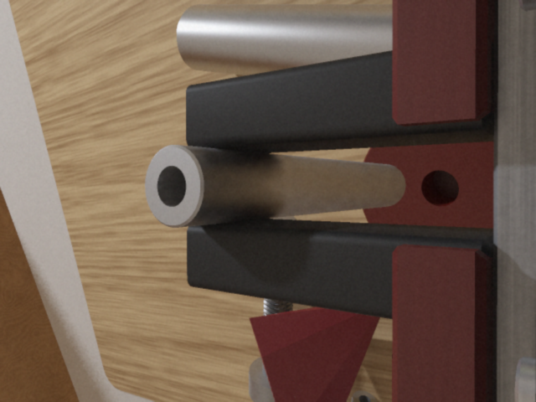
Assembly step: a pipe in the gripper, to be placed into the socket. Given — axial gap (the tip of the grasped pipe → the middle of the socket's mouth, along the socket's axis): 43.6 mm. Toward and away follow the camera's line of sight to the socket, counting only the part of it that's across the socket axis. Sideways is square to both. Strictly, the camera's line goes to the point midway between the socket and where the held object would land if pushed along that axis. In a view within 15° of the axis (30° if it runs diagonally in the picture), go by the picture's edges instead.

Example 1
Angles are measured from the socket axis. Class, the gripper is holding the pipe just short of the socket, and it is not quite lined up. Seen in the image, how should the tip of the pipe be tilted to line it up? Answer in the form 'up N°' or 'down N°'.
up 9.1°
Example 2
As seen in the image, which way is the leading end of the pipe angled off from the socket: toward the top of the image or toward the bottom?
bottom
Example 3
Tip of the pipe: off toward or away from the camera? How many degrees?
Away, 8.5°
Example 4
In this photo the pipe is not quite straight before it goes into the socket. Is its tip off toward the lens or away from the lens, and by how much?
Away from the lens, 8.5°
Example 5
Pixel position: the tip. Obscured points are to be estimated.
(384, 185)
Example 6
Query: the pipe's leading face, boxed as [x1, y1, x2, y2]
[364, 164, 405, 206]
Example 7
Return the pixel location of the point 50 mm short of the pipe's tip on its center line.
(294, 185)
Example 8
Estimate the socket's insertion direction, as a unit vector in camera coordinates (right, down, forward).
[0.60, -0.22, 0.76]
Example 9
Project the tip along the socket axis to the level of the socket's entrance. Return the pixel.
(434, 159)
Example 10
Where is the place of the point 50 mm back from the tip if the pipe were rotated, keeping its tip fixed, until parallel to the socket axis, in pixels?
(288, 235)
